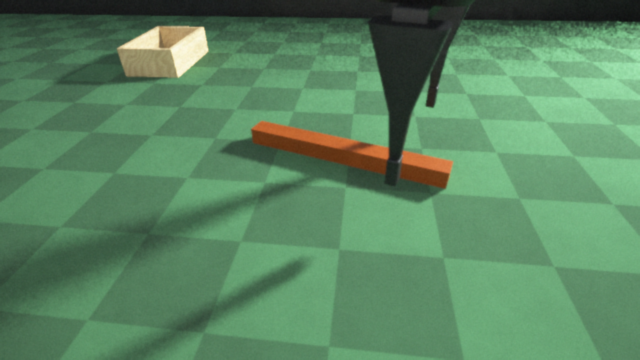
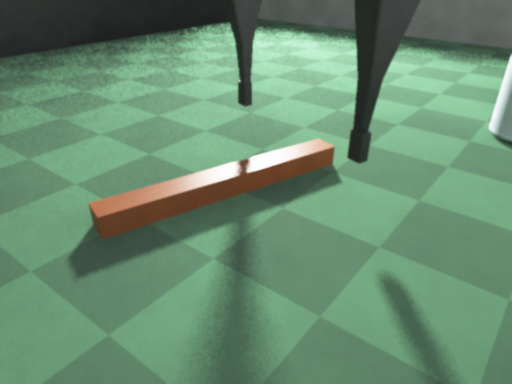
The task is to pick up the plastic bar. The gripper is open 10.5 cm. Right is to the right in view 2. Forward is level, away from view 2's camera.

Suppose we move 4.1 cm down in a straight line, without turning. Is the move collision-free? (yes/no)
no
